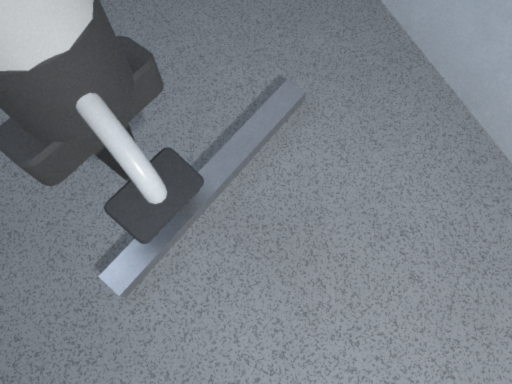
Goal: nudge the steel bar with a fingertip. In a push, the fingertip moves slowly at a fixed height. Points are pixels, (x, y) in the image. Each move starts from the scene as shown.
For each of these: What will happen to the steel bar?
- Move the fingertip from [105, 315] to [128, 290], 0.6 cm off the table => It slides along with almost no turn.
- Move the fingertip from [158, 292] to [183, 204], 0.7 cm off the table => It slides, and turns clockwise by about 10° (seen from above).
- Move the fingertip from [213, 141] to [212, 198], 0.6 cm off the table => It slides along with almost no turn.
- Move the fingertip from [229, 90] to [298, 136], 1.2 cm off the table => It slides, and turns clockwise by about 20° (seen from above).
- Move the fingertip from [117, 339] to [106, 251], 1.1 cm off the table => It slides, and turns clockwise by about 10° (seen from above).
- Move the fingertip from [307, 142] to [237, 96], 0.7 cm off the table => It slides, and turns counterclockwise by about 20° (seen from above).
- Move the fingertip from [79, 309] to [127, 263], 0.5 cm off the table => It slides along with almost no turn.
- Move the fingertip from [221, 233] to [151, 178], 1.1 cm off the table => It slides, and turns clockwise by about 25° (seen from above).
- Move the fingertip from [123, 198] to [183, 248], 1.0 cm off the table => It slides, and turns counterclockwise by about 15° (seen from above).
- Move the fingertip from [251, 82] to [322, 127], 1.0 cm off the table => It slides, and turns clockwise by about 20° (seen from above).
